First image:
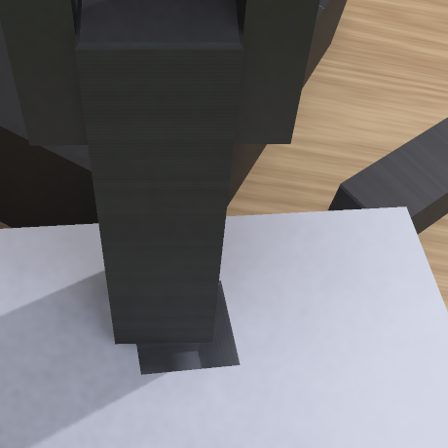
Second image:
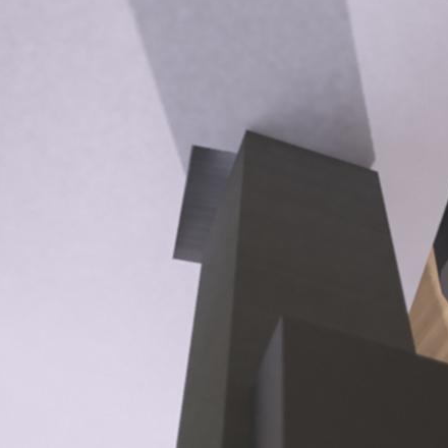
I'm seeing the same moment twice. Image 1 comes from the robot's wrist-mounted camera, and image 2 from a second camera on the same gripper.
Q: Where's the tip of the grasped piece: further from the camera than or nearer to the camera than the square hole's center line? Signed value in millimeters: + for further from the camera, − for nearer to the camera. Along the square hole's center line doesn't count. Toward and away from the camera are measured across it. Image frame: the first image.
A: 3.5
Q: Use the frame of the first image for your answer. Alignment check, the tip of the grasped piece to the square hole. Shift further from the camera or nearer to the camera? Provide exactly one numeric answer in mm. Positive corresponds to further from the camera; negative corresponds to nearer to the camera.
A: -3.5
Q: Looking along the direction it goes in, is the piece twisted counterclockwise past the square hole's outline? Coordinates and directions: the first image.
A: No.
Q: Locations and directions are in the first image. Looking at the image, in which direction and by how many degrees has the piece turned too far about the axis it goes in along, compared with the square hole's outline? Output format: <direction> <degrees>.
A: clockwise 8
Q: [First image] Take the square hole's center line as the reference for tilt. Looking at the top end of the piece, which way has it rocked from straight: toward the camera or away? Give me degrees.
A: Toward the camera, 2°
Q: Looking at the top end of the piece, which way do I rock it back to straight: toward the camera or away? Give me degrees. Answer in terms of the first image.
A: Away from the camera, 2°
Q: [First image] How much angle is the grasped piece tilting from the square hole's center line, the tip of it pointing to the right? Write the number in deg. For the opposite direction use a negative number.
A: 6
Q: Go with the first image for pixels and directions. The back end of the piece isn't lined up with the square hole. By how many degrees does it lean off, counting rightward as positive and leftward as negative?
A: -6°
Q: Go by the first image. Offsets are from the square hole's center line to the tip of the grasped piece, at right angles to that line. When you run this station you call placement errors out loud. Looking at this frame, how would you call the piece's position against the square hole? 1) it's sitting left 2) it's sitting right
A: 1
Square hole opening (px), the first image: [182, 325]
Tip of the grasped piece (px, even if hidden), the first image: [163, 302]
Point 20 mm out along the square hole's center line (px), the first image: [197, 274]
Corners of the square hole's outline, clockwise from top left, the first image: [127, 287], [220, 280], [240, 365], [141, 374]
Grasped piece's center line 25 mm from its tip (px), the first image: [162, 234]
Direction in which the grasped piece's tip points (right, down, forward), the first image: [-0.03, 0.51, 0.86]
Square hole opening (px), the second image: [250, 215]
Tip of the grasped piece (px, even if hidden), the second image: [289, 207]
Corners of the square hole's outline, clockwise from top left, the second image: [191, 144], [334, 170], [304, 281], [172, 258]
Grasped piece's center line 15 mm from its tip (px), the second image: [290, 260]
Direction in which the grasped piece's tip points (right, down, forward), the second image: [0.00, -0.43, 0.90]
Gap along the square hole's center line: 1.4 mm
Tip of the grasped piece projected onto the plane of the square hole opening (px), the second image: [289, 202]
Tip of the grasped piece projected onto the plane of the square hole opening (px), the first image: [162, 305]
